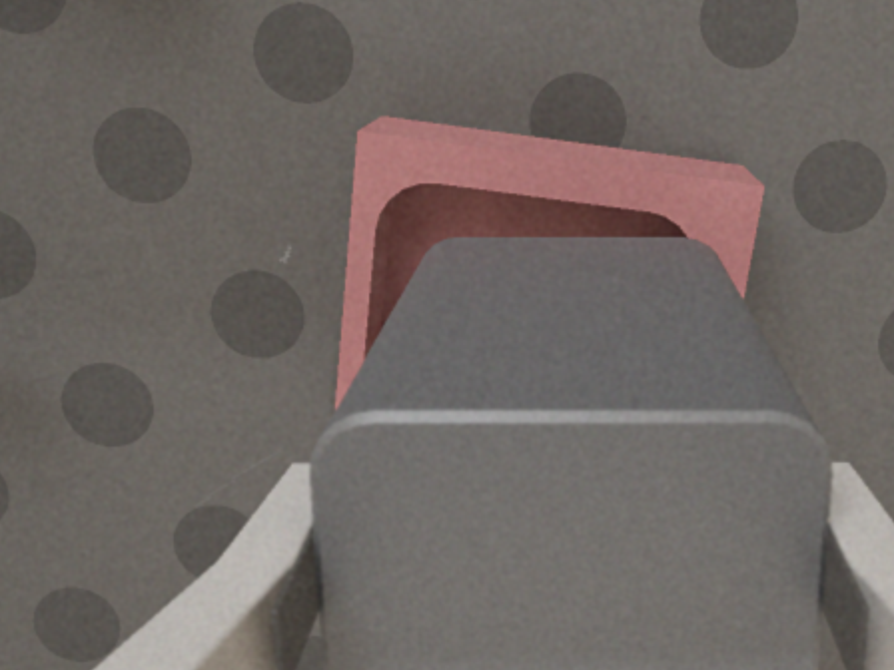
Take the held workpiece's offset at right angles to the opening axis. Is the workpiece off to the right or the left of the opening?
It's off to the right.
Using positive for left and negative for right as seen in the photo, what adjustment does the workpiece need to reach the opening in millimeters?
+9.0 mm
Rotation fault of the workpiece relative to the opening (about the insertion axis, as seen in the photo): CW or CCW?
CCW
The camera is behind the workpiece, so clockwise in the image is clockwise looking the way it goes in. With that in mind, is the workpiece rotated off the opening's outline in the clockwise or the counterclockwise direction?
It's rotated off in the counterclockwise direction.
